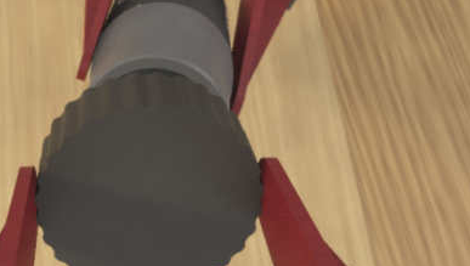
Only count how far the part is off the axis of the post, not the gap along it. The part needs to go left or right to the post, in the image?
Right

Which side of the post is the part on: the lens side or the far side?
the lens side

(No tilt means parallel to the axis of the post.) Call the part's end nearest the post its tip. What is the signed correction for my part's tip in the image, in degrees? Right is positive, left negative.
9°

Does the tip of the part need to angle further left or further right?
Further right
